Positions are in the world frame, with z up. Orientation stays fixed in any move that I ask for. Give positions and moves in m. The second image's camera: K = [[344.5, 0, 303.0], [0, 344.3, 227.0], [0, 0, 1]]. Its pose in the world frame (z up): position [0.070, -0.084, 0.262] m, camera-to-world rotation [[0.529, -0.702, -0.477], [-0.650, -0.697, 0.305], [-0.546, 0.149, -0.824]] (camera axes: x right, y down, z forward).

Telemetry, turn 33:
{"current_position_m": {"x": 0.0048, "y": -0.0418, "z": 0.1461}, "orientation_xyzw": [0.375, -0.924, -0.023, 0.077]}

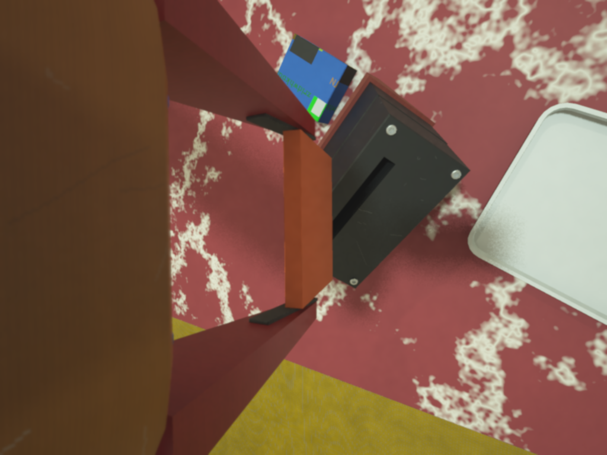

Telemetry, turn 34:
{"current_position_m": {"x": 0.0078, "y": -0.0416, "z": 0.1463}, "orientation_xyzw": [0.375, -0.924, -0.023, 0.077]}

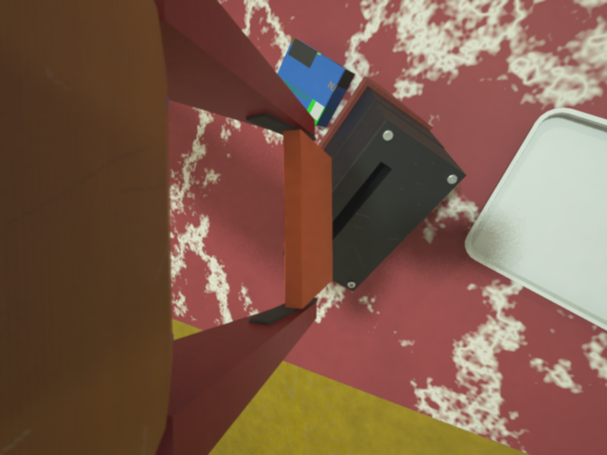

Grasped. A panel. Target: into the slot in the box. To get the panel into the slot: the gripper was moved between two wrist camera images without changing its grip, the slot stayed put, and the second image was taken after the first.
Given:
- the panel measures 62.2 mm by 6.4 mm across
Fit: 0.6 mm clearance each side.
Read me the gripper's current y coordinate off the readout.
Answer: -0.0416
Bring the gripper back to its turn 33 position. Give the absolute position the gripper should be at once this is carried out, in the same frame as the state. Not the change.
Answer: {"x": 0.0048, "y": -0.0418, "z": 0.1461}
